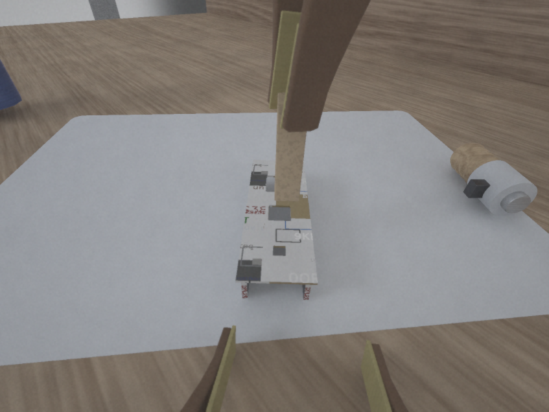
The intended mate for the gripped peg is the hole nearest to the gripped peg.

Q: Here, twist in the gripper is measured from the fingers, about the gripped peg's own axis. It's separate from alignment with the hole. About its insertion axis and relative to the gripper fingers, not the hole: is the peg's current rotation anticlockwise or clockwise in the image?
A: clockwise
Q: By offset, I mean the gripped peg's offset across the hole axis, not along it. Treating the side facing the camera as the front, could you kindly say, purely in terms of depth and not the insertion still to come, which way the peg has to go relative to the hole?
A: Toward the back
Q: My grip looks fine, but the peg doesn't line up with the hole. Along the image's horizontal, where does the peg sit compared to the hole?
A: To the right of it.
